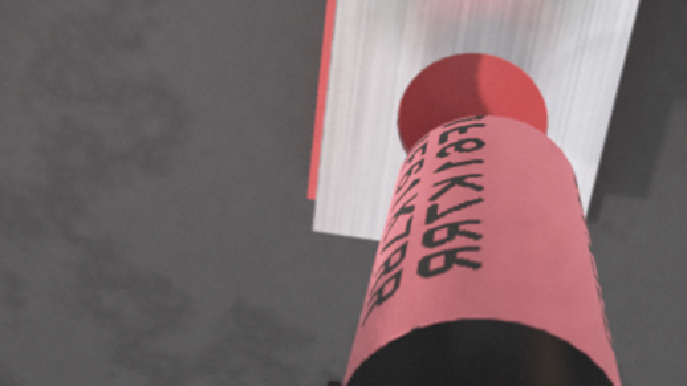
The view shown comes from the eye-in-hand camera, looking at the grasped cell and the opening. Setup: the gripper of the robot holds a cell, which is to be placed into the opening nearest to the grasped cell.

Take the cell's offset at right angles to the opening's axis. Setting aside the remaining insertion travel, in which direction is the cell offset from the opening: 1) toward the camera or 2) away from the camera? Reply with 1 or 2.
1

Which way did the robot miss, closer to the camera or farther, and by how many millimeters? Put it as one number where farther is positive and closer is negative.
-1.9 mm

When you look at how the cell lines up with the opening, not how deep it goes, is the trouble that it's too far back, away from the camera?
No

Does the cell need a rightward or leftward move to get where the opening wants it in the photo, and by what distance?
Leftward, 2.5 mm
